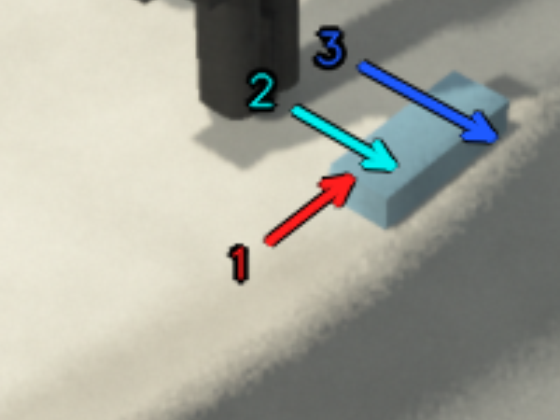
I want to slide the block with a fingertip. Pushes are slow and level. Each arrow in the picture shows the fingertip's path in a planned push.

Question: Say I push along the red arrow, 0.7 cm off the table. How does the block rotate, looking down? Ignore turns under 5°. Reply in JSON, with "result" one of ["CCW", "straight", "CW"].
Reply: {"result": "straight"}
